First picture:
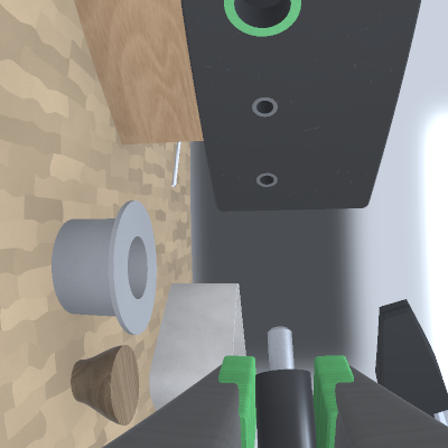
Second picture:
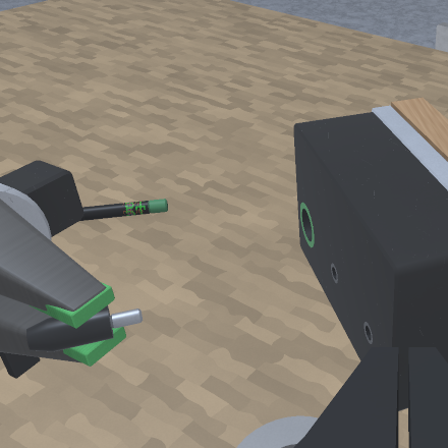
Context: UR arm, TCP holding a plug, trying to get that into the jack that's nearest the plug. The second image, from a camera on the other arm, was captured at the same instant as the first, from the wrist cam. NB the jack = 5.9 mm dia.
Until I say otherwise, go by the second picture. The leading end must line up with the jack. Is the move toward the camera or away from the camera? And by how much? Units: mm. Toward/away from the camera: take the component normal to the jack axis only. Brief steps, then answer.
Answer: The second picture: leading end at (141, 315), jack at (334, 273)
The first picture: leading end at (279, 329), jack at (264, 107)
Let g be the gap along the axis, d the offset away from the second picture's camera, and s the offset downward in the second picture
s ≈ -1.8 mm
In the second picture it looks 74.1 mm out along the axis: 0.97 g + 0.25 d = 74.1
In the first picture it looks 49.0 mm out along the axis: 0.64 g - 0.59 d + 0.5 s = 49.0
Solving: g = 76.7 mm, d = -1.3 mm
So: away, 1.3 mm
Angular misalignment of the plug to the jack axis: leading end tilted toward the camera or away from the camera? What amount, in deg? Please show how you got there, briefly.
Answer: If it were straight, the plug would be seen about 92° from end-on
It's seen about 90° from end-on
Its tail end leans 92 - 90 = 2° toward the camera, so its leading end points away from the camera
So: away, 2°
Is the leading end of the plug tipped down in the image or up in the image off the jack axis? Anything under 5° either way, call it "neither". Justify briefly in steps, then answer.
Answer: Leading end at (141, 315)
30 mm back along its center line: (53, 334)
If it were straight, that would be at (54, 336)
The difference has a component of 1.9 px up in the image
At about 2.77 px/mm, that's 1.9 / 2.77 = 0.7 mm
Its tail end leans asin(0.7 / 30) = 1° that way, so its leading end points down in the image
So: neither
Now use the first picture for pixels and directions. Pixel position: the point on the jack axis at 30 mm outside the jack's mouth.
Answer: (265, 173)
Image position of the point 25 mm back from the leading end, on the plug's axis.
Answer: (287, 437)
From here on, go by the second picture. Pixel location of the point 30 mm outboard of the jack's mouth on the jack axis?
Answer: (264, 290)
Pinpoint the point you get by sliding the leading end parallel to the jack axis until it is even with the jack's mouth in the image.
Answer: (334, 268)
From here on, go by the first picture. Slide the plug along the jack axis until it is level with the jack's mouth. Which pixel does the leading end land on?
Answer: (271, 107)
